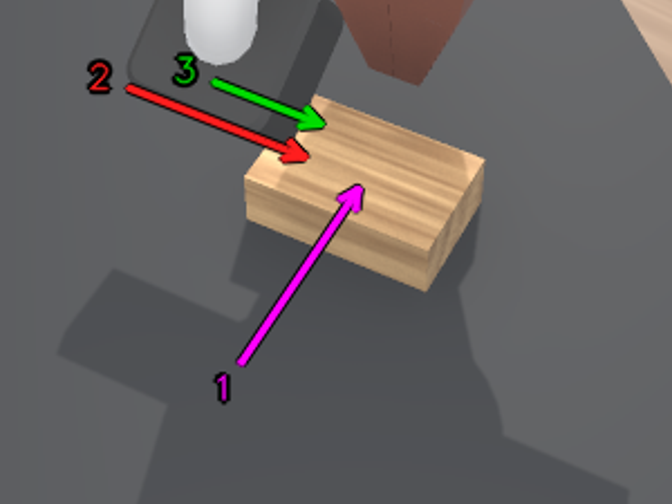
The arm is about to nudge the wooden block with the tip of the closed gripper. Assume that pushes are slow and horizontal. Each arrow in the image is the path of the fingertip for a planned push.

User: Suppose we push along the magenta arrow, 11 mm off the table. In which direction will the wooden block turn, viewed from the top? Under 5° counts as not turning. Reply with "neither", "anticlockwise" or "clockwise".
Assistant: neither

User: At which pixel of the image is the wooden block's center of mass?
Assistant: (365, 189)

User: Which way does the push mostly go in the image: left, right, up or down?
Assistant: up

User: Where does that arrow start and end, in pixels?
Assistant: From (241, 362) to (358, 189)
